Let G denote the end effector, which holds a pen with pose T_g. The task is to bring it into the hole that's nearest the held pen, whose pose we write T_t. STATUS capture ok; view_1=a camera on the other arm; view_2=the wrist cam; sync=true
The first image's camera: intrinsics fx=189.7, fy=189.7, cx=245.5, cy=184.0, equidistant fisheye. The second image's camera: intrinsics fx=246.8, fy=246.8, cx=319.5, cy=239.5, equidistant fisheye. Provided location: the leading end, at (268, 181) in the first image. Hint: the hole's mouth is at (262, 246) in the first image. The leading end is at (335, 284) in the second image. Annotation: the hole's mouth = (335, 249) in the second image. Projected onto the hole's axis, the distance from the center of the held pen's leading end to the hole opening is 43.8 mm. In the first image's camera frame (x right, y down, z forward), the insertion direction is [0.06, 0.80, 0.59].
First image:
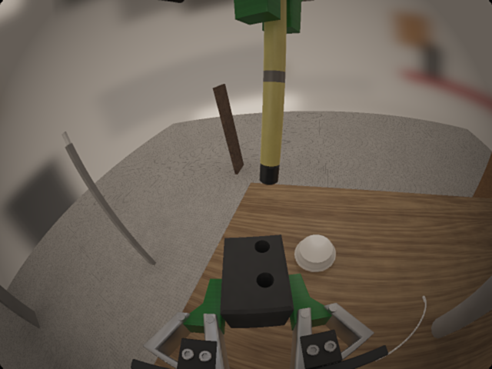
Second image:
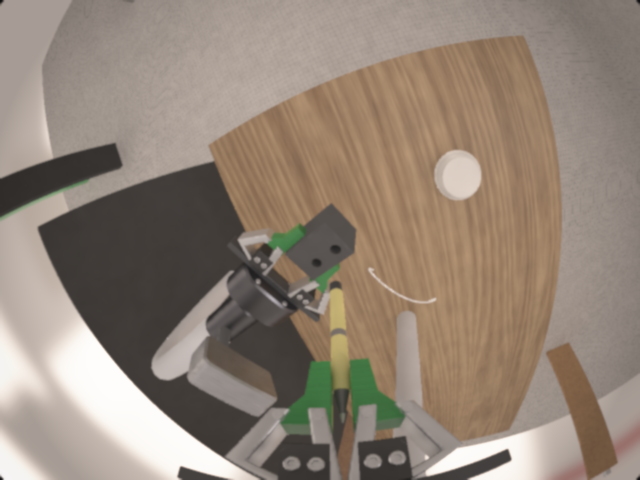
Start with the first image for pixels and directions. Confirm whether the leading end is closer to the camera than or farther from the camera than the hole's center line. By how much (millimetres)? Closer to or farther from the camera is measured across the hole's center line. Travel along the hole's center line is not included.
4.1 mm farther
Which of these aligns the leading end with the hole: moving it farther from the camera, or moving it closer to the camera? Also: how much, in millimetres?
4.1 mm closer
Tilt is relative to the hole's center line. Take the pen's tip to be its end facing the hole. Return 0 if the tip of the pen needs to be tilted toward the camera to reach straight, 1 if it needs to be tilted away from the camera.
1
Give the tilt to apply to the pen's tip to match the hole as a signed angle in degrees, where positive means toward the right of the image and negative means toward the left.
+3.5°
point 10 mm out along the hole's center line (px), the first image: (262, 236)
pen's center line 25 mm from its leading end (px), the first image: (272, 126)
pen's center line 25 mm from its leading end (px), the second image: (337, 310)
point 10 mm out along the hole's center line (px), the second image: (334, 256)
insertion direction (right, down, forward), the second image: [0.16, -0.50, 0.85]
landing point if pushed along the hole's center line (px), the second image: (341, 249)
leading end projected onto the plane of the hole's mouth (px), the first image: (267, 240)
